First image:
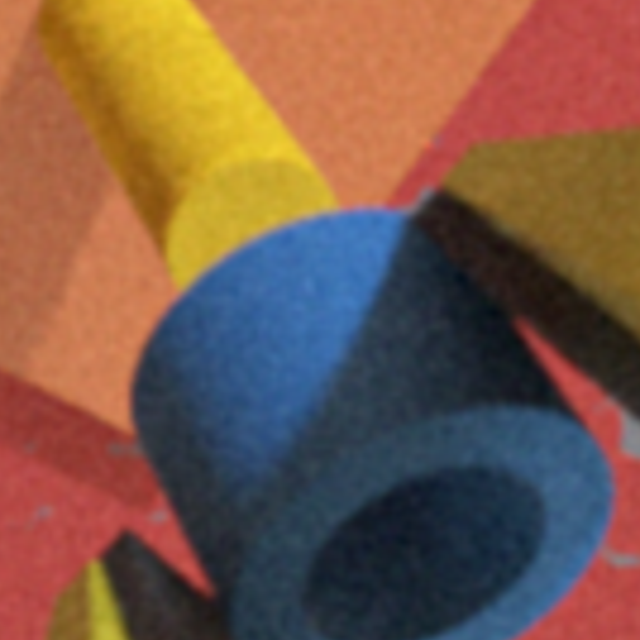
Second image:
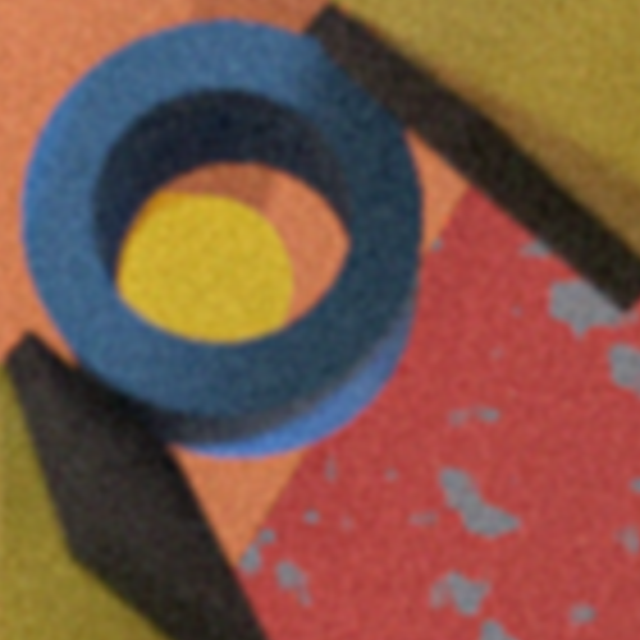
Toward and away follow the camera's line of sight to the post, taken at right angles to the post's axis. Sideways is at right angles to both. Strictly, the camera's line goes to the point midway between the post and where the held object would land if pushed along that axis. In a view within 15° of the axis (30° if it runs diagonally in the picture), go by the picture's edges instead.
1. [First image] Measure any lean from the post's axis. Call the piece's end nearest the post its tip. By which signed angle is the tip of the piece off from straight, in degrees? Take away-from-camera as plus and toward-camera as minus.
-16°
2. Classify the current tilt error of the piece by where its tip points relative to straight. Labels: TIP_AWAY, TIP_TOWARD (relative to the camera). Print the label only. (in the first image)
TIP_TOWARD
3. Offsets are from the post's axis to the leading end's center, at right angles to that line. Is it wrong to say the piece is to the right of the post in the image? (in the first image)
Yes
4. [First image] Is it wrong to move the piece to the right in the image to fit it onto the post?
No
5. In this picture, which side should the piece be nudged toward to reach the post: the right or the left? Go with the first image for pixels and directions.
It should be nudged toward the right.
